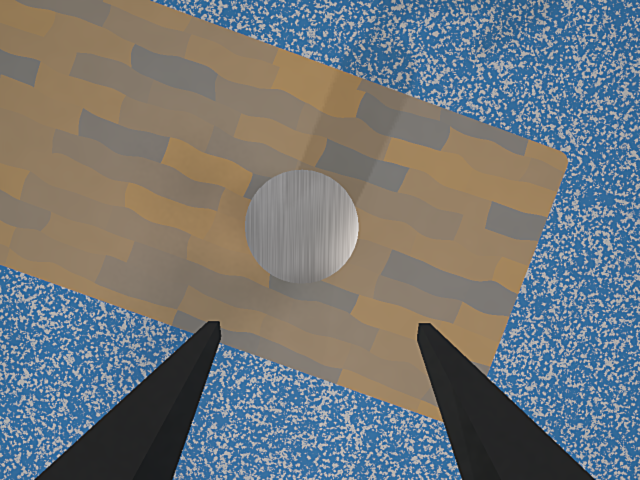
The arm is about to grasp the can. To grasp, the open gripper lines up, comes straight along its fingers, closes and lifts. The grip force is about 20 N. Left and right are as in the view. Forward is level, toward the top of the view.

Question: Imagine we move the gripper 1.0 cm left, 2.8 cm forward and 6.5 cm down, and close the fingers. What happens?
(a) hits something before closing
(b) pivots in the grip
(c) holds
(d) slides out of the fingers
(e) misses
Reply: c

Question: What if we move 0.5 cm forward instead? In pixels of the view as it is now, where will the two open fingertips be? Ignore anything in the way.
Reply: [220, 314] and [417, 316]

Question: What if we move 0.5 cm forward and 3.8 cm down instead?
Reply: [244, 292] and [394, 294]

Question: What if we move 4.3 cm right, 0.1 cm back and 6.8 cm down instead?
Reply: [339, 293] and [465, 295]

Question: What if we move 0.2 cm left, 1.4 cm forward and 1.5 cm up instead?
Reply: [198, 295] and [425, 297]

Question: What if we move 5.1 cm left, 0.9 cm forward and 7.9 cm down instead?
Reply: [166, 272] and [286, 273]

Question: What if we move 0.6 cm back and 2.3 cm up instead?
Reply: [197, 373] and [440, 376]

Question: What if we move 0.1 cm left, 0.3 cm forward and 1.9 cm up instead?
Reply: [199, 336] and [433, 338]

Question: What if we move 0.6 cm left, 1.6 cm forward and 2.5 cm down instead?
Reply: [222, 272] and [387, 274]
